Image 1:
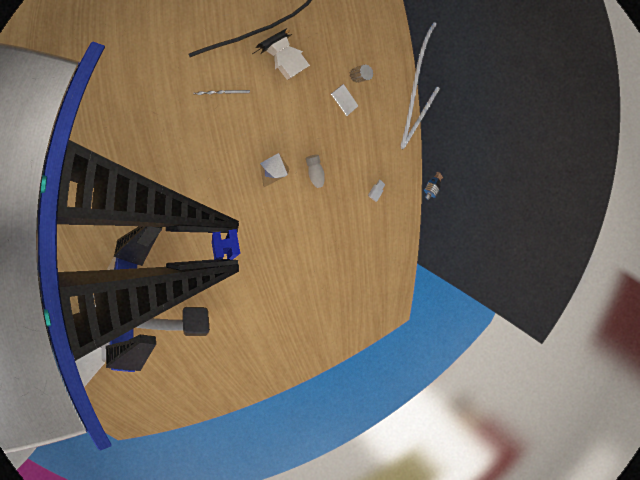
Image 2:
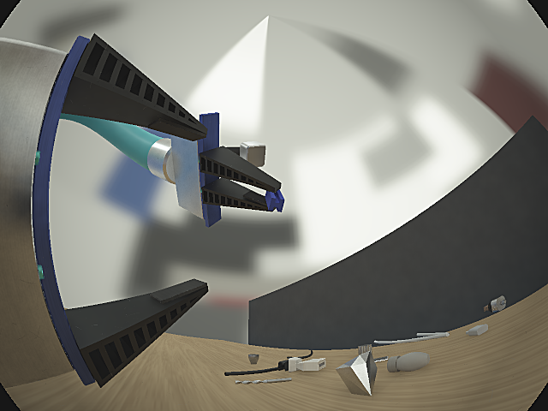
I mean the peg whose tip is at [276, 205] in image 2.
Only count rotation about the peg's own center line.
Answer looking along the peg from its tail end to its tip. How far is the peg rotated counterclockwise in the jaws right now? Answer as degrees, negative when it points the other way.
9
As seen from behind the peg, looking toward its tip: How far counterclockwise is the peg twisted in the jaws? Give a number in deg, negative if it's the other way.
9
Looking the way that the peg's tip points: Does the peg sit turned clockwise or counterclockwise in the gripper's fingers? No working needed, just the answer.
counterclockwise
